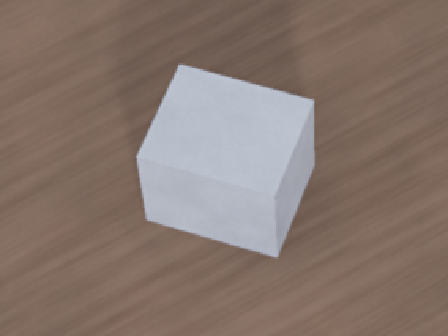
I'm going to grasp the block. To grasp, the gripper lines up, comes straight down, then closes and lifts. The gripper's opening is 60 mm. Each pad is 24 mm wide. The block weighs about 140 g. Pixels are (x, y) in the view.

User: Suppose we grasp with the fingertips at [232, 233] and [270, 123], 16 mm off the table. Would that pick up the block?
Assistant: Yes
